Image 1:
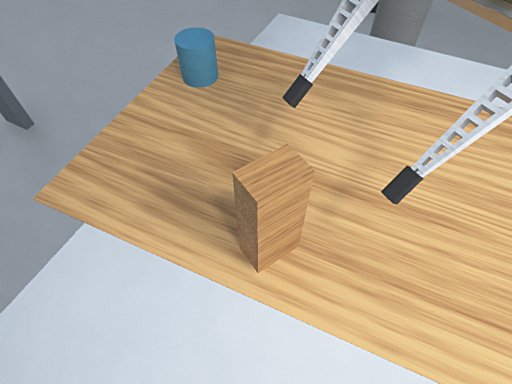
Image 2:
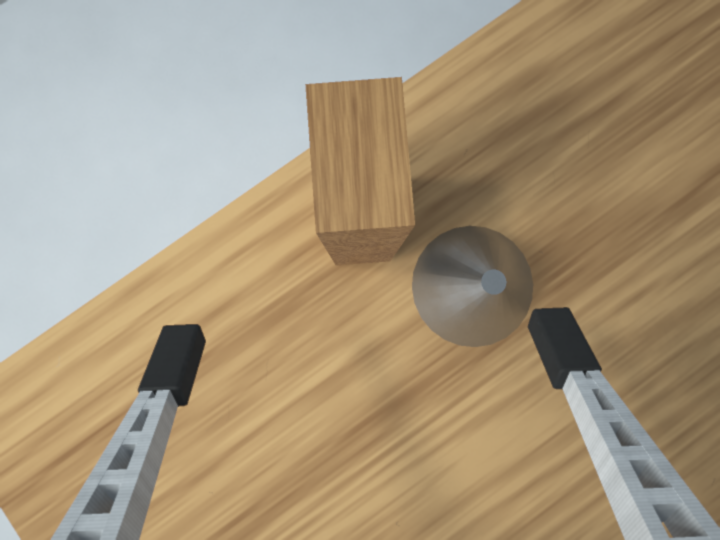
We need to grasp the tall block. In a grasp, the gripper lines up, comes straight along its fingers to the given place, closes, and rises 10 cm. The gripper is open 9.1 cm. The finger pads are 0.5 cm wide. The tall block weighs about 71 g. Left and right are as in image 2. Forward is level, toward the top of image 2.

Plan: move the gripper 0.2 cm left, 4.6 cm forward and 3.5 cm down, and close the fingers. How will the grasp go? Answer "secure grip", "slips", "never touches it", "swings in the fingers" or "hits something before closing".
secure grip

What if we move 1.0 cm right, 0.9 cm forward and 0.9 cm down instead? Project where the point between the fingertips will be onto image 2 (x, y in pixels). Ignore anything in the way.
(399, 294)

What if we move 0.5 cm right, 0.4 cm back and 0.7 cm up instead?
(387, 340)

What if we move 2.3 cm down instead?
(365, 322)
